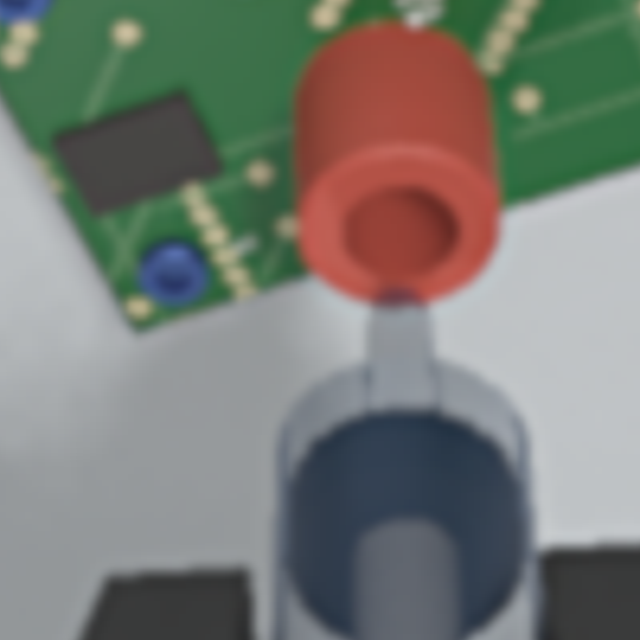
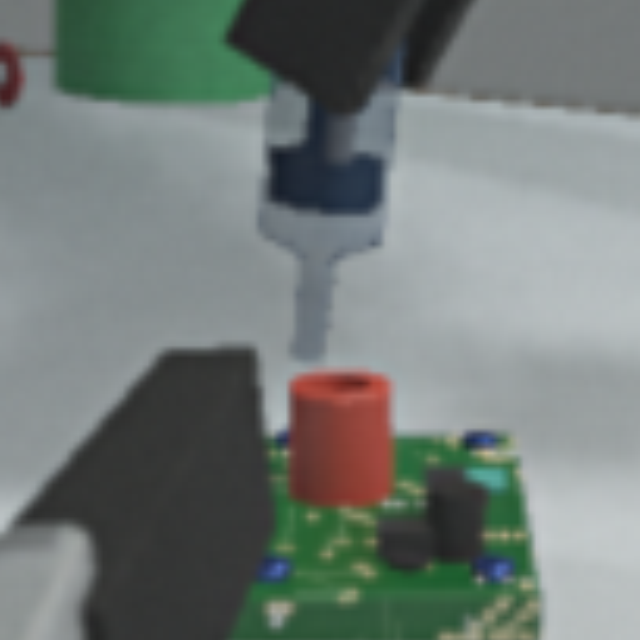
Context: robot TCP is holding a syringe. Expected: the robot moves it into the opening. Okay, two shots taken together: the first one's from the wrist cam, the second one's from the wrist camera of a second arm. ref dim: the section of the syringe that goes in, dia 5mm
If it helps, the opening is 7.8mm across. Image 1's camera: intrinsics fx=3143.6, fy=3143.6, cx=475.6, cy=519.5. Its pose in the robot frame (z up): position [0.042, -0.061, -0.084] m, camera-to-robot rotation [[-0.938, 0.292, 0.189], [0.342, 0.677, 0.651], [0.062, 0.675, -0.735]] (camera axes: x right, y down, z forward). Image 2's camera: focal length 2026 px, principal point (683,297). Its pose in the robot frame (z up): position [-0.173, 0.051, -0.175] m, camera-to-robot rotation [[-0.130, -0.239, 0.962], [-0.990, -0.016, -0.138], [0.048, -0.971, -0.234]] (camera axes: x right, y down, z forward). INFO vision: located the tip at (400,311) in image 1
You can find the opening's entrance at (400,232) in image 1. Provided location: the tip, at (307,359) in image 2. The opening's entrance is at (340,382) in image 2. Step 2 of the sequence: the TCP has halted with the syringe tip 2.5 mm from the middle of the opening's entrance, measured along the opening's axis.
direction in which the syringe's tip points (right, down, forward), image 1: [-0.03, -0.61, 0.79]
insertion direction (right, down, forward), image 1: [-0.06, -0.68, 0.73]
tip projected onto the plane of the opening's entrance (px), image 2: (307,378)
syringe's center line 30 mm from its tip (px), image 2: (330,128)
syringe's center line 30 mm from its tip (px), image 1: (407,599)
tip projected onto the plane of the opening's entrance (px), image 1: (398,288)
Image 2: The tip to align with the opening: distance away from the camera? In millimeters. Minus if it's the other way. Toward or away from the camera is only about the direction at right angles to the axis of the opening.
-2.0
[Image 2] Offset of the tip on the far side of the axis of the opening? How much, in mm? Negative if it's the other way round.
2.0
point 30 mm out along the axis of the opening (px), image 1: (423,545)
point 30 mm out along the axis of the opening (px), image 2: (342,149)
